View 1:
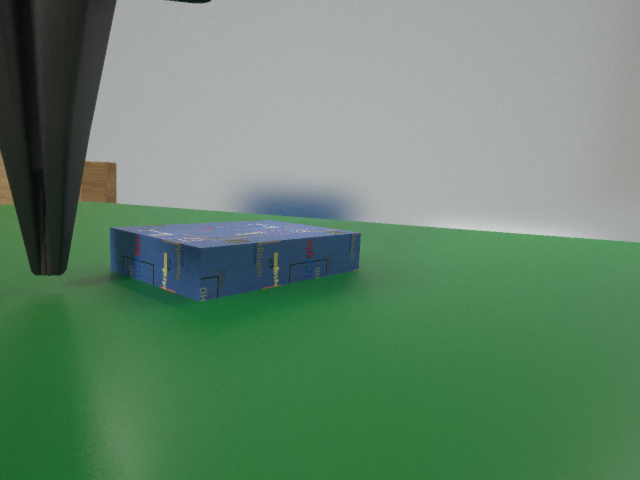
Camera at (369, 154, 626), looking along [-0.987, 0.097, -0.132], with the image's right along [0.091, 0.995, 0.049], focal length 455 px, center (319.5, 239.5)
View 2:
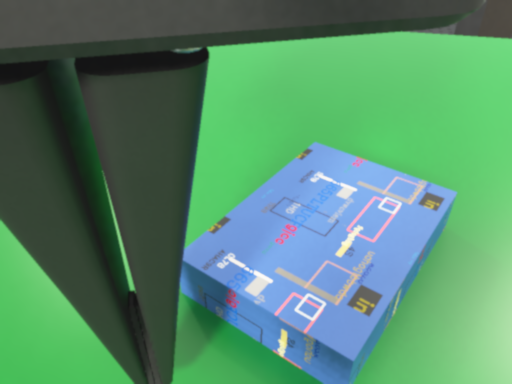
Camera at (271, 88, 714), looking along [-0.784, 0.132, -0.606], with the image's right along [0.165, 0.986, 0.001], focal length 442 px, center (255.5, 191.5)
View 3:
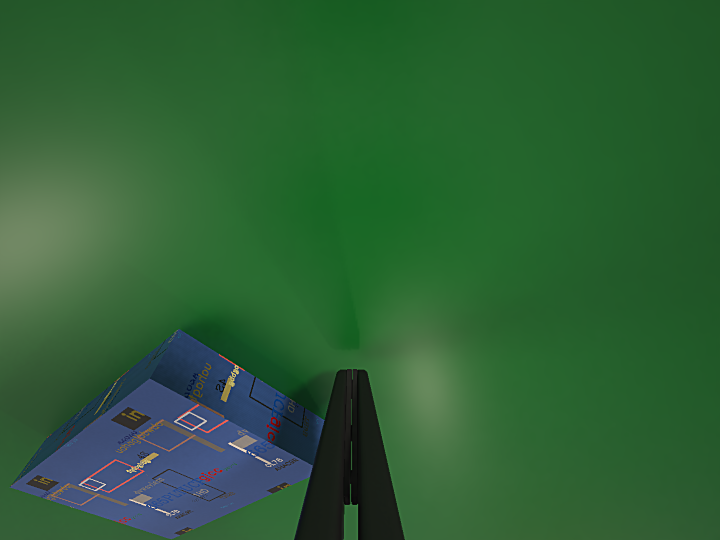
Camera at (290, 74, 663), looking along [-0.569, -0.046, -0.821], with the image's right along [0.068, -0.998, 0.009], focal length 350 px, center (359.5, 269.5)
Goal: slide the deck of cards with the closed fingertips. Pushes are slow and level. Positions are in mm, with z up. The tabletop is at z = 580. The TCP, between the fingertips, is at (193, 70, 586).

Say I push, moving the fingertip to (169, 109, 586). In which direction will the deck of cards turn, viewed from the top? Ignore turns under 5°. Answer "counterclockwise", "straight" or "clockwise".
straight

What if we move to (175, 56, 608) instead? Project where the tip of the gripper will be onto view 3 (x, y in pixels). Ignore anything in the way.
(390, 471)

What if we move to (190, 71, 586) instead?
(347, 379)
